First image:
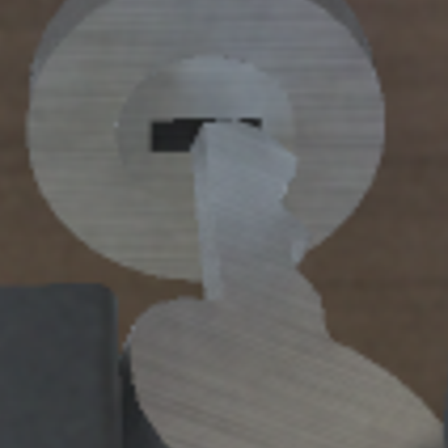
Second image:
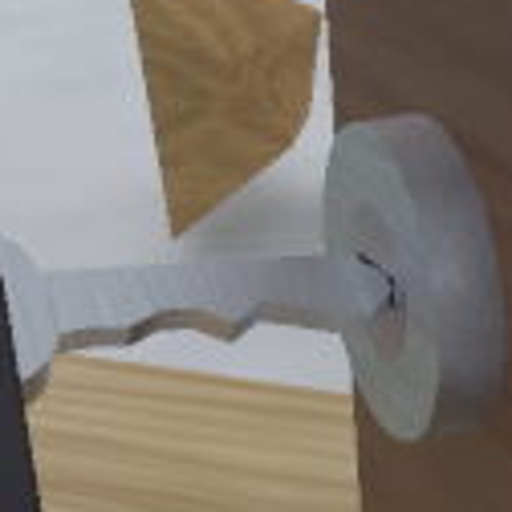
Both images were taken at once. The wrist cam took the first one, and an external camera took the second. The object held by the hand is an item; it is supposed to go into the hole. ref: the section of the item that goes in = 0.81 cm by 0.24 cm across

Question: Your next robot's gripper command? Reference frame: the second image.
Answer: Tilt the item's rear end 5 degrees down in the image, pivoting on its leading end. Roll it 24 degrees counterclockwise, as seen from its rear end. Shift the item 1.1 mm up in the image and 2.7 mm away from the camera. Then push it straight in.
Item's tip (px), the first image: (242, 137)
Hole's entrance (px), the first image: (205, 134)
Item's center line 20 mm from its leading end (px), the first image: (262, 264)
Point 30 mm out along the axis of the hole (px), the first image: (229, 375)
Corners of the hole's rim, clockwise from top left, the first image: (150, 119), (261, 117), (260, 149), (150, 152)
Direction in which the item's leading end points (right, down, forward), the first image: [0.00, -0.41, 0.91]
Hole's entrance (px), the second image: (377, 280)
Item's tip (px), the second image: (385, 291)
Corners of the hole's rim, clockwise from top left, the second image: (358, 250), (394, 278), (396, 311), (361, 282)
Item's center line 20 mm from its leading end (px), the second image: (165, 306)
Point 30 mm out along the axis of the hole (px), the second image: (49, 334)
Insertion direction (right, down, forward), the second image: [0.97, -0.11, 0.23]
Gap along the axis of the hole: 0.3 mm
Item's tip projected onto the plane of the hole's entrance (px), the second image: (389, 291)
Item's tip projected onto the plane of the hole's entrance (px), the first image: (242, 135)
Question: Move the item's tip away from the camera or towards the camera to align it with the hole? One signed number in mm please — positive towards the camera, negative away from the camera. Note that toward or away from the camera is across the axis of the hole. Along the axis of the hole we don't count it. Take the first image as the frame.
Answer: 0.4
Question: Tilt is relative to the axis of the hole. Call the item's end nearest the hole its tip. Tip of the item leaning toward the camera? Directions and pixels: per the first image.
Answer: No
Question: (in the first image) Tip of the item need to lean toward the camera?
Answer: Yes
